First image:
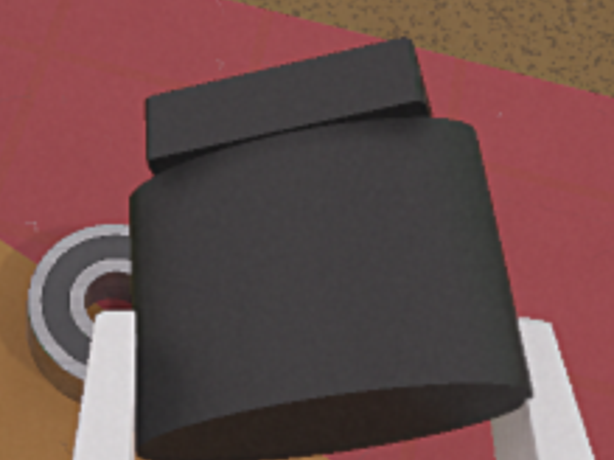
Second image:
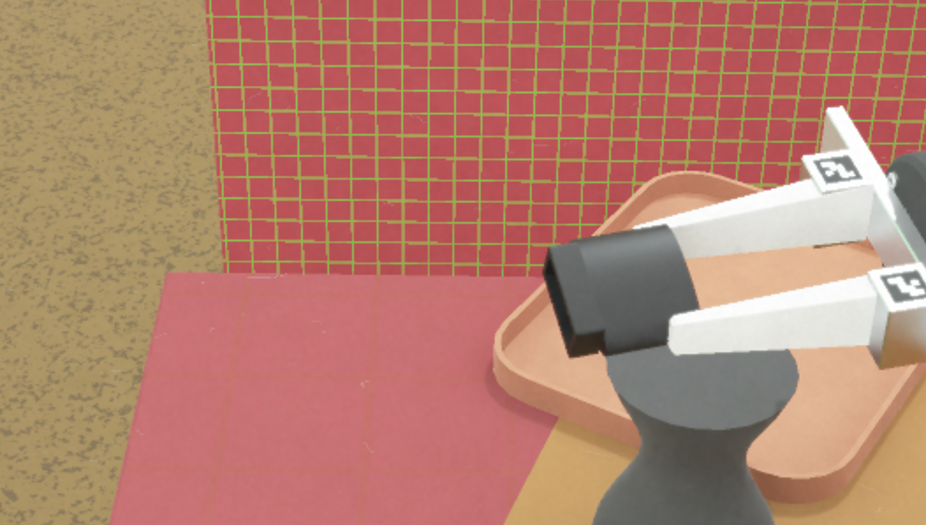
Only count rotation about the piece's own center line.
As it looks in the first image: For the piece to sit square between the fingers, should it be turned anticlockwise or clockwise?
Clockwise

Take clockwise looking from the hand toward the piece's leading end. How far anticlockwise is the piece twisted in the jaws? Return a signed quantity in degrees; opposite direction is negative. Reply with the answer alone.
19.0

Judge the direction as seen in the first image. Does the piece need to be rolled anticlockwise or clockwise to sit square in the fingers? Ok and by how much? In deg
19.0 degrees clockwise
